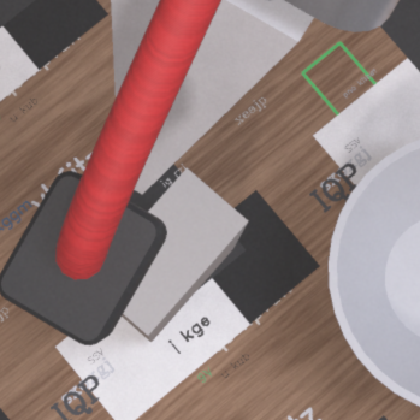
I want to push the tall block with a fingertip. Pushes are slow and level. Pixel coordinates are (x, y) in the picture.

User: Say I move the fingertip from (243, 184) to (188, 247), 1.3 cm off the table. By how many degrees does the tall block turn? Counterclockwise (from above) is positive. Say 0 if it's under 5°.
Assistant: 0
